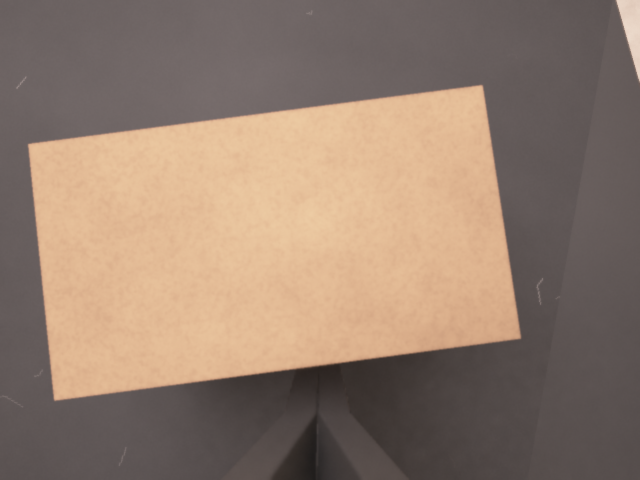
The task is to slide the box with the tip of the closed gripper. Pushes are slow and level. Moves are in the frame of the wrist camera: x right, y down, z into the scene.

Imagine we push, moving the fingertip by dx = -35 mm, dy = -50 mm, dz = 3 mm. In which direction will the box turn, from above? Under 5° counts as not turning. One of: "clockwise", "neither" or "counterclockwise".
clockwise

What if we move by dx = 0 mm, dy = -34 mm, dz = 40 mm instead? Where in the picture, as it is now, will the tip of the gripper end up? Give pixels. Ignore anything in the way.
(318, 274)

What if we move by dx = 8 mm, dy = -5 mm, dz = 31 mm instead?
(341, 356)
